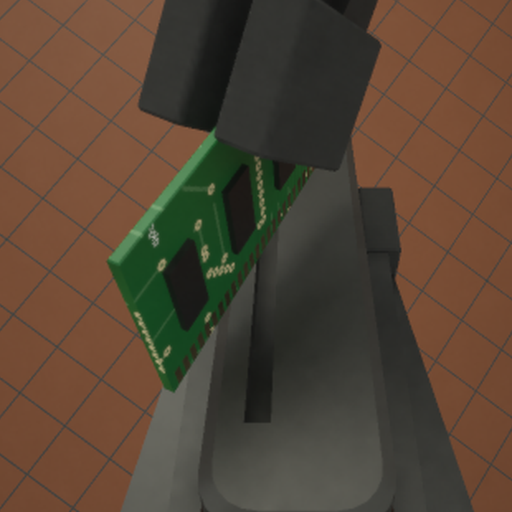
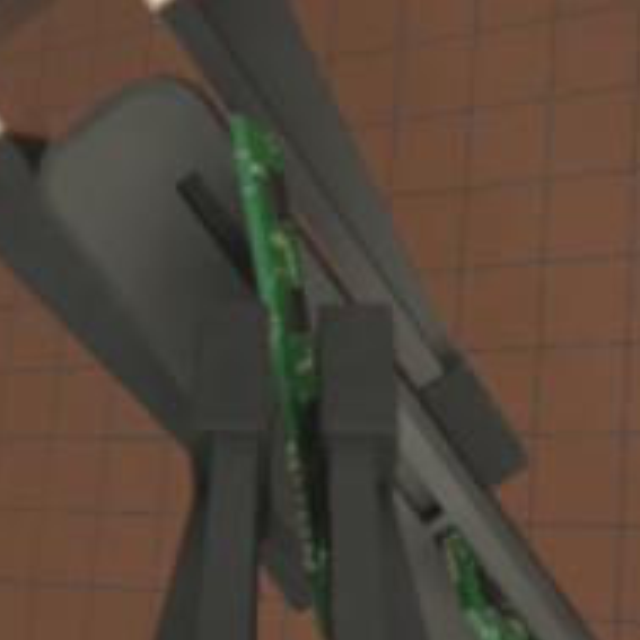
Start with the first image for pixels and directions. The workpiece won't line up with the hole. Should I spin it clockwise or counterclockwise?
Spin it 25° counterclockwise.
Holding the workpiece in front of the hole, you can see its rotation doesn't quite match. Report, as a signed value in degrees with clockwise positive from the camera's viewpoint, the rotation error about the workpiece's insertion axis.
+25 degrees
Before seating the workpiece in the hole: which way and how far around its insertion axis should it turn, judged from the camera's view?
counterclockwise 25°
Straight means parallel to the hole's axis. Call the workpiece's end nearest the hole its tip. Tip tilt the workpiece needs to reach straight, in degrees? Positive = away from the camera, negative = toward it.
-12°
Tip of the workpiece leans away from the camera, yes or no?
Yes
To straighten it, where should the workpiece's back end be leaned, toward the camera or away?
It should be leaned away from the camera.
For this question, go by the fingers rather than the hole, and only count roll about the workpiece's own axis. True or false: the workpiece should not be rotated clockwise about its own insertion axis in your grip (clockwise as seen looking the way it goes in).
False
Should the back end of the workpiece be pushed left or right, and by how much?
Right, 2°
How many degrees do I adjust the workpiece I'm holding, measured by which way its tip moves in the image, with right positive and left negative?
-2°
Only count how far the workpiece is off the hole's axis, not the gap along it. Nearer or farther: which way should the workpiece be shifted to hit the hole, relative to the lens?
Farther
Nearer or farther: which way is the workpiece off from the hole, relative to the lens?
Nearer
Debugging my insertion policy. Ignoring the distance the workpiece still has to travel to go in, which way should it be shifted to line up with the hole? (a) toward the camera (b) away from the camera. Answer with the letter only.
b
